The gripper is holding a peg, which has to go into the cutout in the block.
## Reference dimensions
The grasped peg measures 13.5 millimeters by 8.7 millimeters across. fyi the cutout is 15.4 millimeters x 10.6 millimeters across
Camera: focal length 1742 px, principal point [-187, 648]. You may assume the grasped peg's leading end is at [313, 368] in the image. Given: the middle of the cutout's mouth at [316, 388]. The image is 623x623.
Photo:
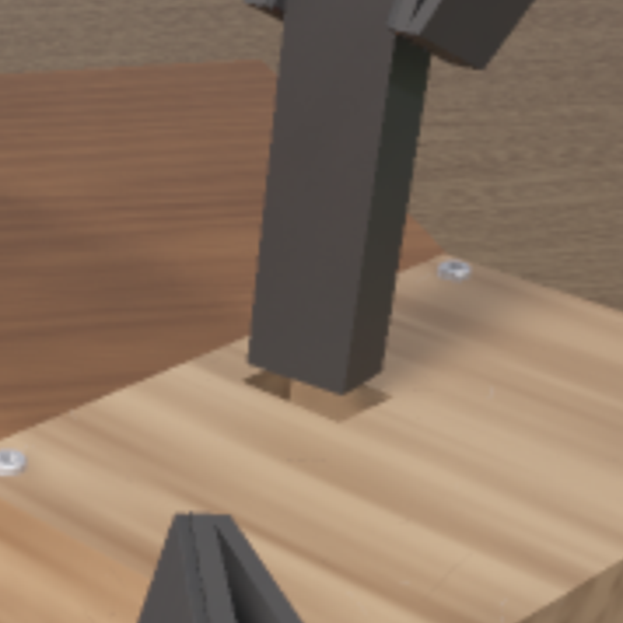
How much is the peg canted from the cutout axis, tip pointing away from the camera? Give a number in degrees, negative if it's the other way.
0
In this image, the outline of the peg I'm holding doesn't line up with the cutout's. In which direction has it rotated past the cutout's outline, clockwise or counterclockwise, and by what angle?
Counterclockwise, 7°.
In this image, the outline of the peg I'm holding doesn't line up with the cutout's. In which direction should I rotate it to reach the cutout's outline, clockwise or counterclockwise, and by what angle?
Clockwise, 7°.
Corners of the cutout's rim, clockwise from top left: [239, 381], [295, 356], [395, 396], [339, 423]
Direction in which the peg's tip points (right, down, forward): [0.04, 0.82, 0.56]
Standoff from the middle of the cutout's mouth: 3 mm
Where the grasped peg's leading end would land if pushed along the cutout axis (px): [310, 391]
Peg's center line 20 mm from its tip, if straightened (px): [334, 210]
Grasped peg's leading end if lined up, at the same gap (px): [319, 365]
